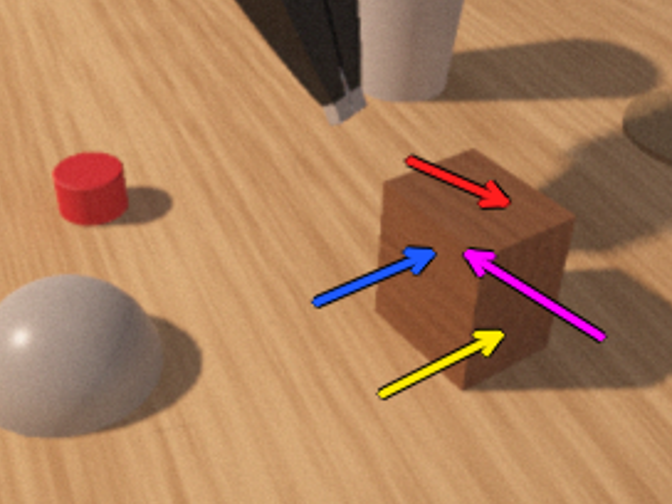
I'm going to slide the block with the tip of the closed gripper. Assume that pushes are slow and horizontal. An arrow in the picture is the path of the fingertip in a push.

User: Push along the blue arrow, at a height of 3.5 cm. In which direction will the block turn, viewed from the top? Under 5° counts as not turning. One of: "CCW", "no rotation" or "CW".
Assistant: CW
